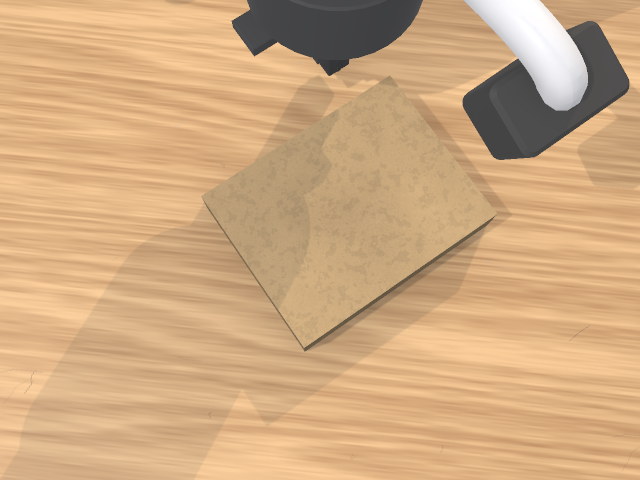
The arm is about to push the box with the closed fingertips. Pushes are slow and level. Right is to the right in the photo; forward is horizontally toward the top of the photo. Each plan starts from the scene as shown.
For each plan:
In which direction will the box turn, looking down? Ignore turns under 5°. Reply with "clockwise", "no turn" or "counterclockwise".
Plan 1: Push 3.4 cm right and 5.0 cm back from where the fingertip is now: clockwise
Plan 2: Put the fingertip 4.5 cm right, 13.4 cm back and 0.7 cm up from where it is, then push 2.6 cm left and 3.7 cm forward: no turn
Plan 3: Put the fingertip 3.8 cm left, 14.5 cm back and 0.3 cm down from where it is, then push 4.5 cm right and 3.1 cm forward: counterclockwise
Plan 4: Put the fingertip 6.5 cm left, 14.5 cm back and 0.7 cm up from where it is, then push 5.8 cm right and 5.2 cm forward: no turn
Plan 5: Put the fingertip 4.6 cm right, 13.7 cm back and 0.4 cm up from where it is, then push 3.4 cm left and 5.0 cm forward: no turn
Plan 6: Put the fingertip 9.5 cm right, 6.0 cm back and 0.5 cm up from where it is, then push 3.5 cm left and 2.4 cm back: clockwise
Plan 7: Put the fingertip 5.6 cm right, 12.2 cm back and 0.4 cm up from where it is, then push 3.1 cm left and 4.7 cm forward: counterclockwise
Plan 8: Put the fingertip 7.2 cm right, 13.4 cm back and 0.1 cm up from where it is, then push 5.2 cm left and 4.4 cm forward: no turn
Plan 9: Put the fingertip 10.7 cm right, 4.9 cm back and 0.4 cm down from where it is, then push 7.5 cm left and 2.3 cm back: no turn
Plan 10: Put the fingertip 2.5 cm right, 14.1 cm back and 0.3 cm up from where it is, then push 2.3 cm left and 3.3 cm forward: clockwise
